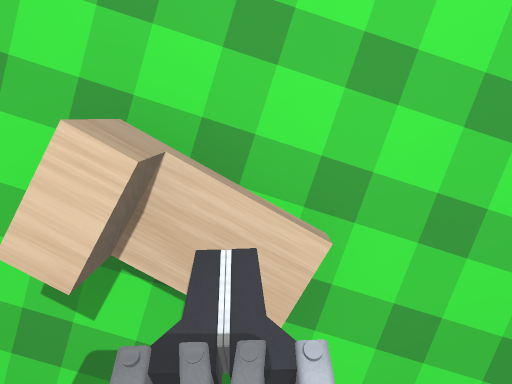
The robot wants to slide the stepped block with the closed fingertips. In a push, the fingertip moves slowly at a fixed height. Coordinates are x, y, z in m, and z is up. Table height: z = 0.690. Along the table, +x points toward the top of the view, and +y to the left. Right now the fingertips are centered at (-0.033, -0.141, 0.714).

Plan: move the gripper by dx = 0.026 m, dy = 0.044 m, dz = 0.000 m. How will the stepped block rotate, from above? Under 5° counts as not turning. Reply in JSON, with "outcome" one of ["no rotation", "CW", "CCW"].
{"outcome": "no rotation"}

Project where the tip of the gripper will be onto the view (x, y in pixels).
(78, 183)

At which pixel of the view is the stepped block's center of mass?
(159, 218)

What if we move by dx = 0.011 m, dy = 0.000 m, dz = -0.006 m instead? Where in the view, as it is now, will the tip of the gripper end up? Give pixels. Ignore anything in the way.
(229, 228)
